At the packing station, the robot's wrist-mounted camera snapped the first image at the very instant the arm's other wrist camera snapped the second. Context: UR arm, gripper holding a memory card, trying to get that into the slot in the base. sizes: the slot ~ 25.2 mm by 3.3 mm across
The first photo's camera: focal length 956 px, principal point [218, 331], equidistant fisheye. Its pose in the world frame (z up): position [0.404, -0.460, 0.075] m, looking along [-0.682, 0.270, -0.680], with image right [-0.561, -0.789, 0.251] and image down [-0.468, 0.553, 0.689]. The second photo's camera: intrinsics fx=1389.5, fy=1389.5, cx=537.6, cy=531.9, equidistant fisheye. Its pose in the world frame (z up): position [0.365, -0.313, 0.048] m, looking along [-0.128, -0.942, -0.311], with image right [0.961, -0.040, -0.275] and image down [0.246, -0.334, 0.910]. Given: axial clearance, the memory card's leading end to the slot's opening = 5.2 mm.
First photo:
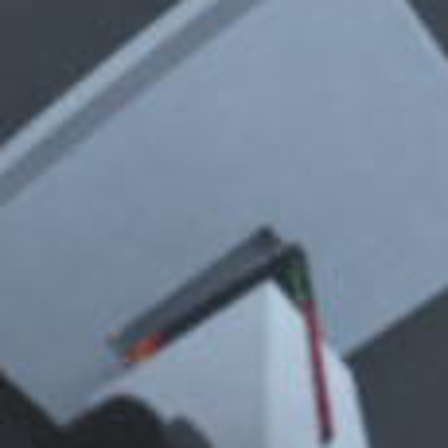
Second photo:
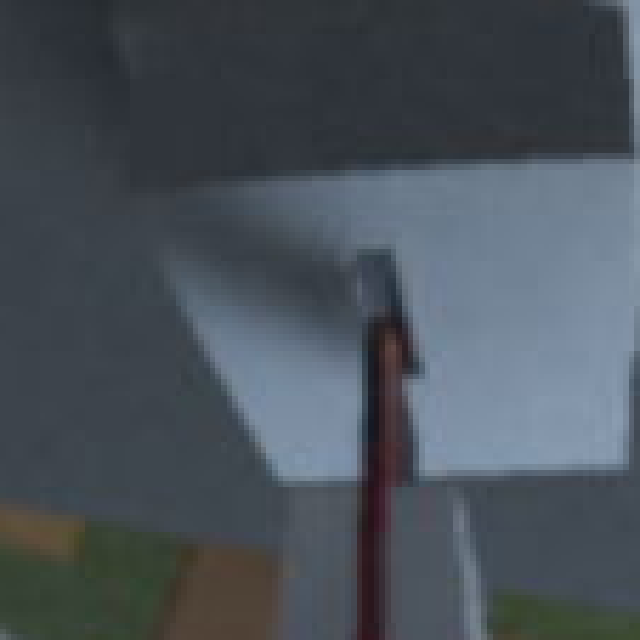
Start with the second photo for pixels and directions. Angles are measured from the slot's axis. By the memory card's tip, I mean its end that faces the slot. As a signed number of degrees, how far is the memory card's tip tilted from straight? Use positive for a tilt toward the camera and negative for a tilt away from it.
-4.8°

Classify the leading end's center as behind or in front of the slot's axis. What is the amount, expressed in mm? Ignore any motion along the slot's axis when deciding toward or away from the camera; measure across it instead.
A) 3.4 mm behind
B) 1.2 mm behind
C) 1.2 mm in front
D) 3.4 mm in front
A

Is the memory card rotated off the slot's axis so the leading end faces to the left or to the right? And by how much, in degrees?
right, 0.7°
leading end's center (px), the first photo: [215, 301]
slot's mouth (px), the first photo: [190, 297]
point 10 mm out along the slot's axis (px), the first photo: [194, 341]
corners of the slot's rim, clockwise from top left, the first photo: [102, 346], [266, 227], [283, 247], [119, 363]
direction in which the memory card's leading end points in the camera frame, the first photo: [0.00, -0.56, 0.83]
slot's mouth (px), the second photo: [388, 319]
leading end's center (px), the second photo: [394, 384]
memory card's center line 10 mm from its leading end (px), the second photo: [392, 477]
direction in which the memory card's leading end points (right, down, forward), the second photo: [-0.03, -0.91, 0.41]
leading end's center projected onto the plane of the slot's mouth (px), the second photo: [394, 336]
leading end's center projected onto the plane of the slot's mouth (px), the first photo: [212, 280]

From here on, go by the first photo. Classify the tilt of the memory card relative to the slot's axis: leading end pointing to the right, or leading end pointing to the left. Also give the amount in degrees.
right, 4.1°

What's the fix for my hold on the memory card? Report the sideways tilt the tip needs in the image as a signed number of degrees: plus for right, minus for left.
-4.1°

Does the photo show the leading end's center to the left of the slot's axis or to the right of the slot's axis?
right
